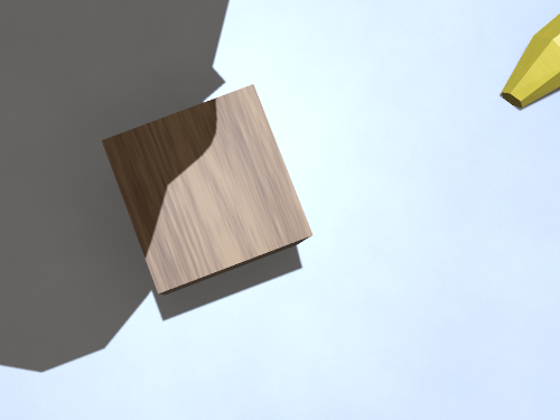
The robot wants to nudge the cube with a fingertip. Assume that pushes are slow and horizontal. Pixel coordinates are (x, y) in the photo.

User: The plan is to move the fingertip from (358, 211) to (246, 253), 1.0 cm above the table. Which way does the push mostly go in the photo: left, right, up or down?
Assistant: left

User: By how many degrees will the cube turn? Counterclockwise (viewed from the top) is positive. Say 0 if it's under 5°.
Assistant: -32
